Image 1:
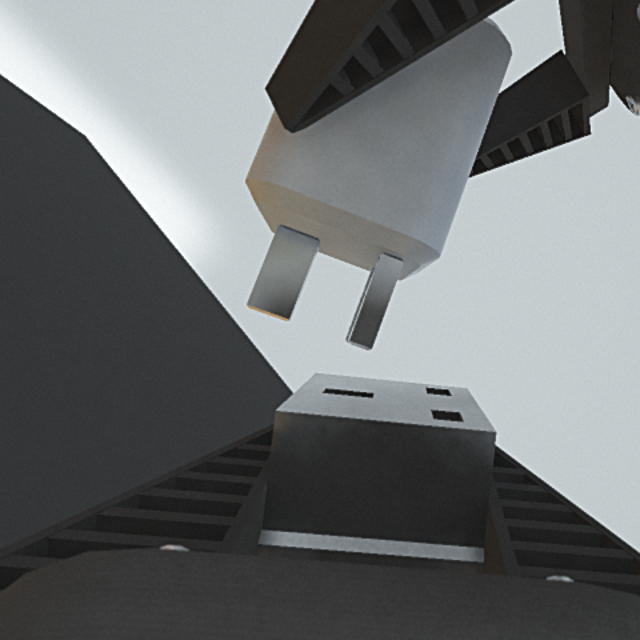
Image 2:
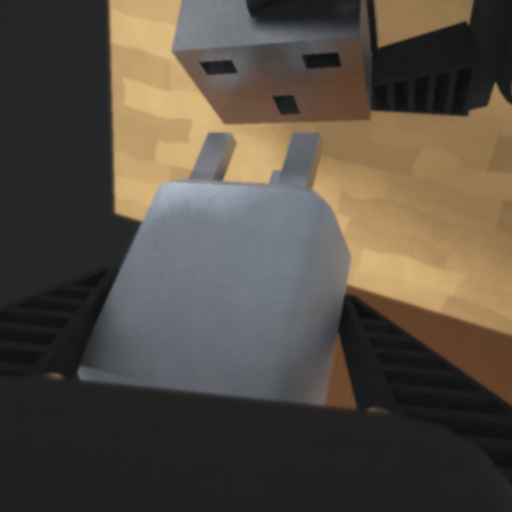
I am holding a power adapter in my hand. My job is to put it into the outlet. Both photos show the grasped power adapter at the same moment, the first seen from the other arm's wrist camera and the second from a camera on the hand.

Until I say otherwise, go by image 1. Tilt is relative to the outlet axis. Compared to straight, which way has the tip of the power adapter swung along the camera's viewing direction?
Toward the camera

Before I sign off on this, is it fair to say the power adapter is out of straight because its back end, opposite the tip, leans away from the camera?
Yes

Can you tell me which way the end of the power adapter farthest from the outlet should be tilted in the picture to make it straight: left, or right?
Left

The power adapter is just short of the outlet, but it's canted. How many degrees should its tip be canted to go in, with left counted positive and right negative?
-14°

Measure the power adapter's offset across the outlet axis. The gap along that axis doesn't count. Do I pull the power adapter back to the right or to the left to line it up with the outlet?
right

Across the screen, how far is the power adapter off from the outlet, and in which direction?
16.3 mm to the left

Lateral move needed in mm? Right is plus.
16.3 mm

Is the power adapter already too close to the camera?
No

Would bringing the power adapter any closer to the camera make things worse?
No

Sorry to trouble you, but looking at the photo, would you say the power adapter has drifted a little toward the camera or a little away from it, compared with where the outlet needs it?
away
